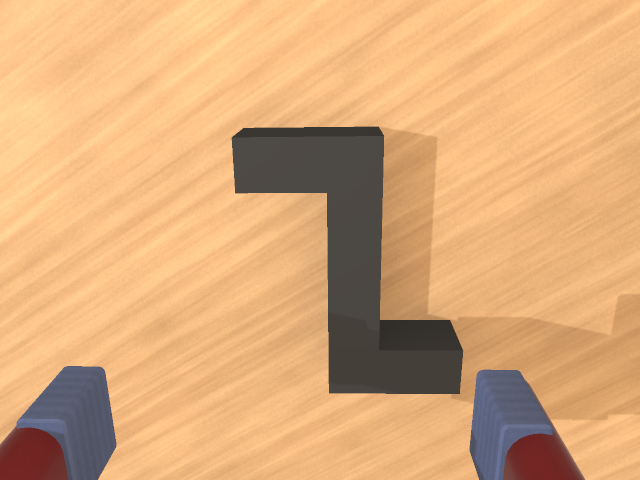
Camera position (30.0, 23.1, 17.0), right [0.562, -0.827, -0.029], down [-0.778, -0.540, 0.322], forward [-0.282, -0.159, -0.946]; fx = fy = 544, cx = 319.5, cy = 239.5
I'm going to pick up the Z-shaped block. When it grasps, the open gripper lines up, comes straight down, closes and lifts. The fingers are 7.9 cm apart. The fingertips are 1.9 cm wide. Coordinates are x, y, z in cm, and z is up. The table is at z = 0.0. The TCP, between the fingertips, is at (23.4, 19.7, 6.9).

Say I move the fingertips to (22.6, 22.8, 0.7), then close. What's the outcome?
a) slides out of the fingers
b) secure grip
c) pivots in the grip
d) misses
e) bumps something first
e

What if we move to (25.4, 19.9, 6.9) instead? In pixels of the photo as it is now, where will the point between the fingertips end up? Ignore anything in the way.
(337, 339)

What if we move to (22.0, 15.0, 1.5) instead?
(400, 407)

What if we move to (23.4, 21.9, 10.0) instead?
(158, 463)

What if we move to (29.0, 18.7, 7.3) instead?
(499, 238)

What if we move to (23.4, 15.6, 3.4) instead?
(417, 405)

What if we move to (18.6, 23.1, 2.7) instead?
(125, 377)
